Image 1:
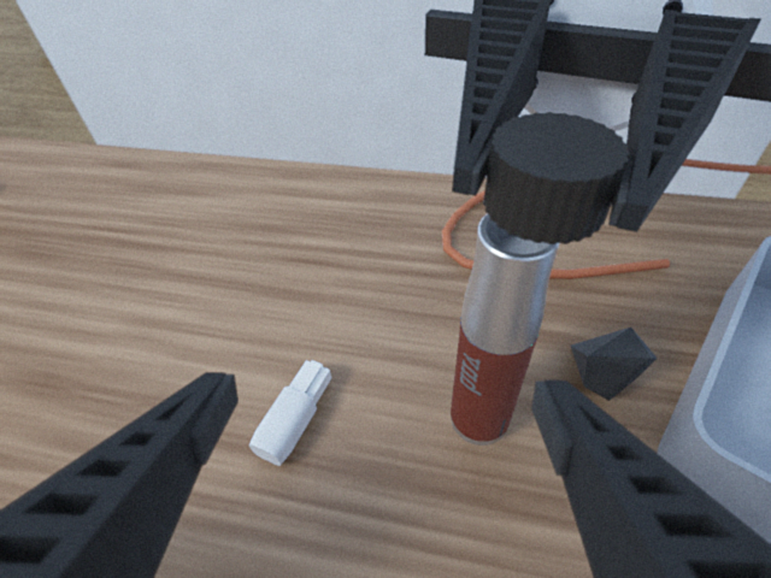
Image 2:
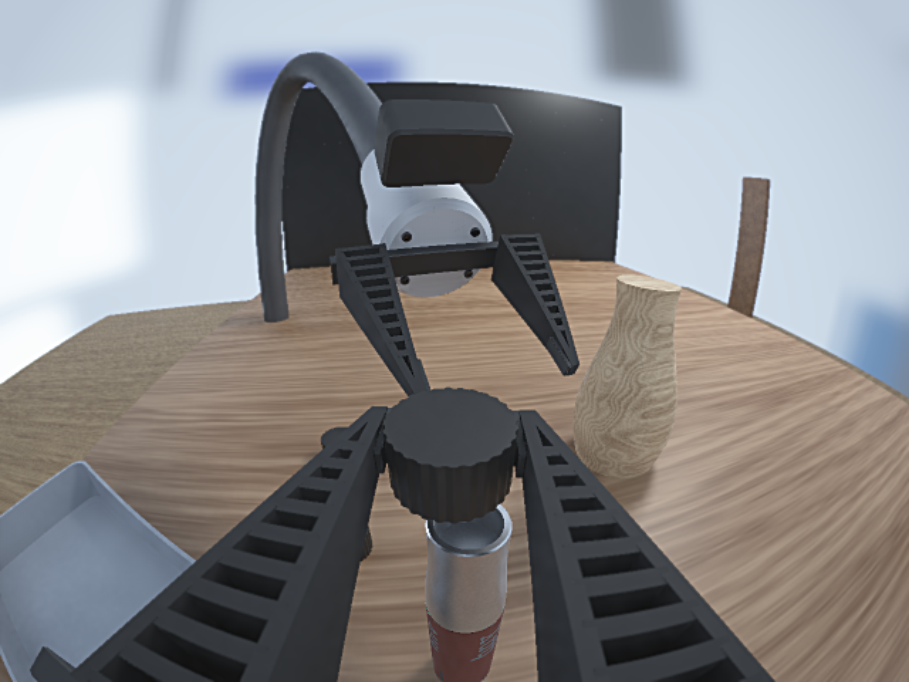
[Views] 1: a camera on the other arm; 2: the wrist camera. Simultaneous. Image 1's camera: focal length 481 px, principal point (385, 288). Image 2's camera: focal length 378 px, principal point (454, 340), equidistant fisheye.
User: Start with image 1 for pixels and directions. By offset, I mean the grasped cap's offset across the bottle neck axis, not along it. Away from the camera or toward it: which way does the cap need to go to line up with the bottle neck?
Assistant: away
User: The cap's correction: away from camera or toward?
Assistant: Away from the camera.
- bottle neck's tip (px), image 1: (519, 230)
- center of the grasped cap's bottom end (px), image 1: (543, 205)
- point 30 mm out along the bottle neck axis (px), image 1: (542, 120)
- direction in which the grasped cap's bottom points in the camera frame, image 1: [0.03, 0.69, 0.73]
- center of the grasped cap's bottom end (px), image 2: (450, 477)
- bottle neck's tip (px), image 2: (468, 522)
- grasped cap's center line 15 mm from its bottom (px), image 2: (450, 423)
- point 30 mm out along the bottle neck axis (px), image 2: (472, 416)
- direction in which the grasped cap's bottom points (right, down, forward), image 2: [0.00, 0.92, 0.40]
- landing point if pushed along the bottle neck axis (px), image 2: (451, 512)
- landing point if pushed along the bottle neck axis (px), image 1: (533, 242)
